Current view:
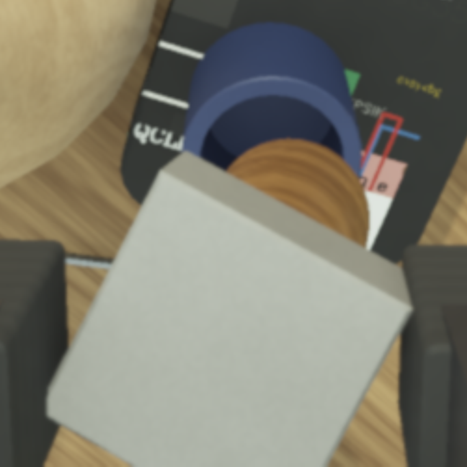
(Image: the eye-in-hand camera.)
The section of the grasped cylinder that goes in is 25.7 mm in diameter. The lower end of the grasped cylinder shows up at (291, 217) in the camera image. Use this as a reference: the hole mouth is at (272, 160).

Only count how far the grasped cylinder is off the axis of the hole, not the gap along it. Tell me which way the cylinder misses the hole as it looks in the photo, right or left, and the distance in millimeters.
Right, 3 millimeters
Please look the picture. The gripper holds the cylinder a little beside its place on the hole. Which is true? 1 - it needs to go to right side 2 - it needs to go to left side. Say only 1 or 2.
2
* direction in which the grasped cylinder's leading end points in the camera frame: [0.10, -0.05, 0.99]
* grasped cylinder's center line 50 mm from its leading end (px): (236, 329)
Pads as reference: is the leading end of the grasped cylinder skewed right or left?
right
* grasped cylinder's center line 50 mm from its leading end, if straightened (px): (306, 454)
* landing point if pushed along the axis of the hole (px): (285, 133)
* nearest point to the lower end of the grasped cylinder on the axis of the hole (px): (275, 248)
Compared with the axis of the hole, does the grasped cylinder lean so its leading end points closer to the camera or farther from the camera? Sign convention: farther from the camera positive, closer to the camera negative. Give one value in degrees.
18
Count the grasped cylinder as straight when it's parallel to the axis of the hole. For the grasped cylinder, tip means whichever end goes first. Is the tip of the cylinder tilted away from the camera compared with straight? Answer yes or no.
yes
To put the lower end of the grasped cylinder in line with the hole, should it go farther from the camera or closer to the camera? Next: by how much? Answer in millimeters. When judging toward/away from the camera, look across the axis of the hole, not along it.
farther, 6 mm
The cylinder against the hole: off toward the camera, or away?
toward the camera
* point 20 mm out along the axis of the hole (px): (274, 216)
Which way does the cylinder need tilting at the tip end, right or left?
Left
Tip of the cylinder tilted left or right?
Right
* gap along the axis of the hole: 30 mm
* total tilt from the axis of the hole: 20 degrees
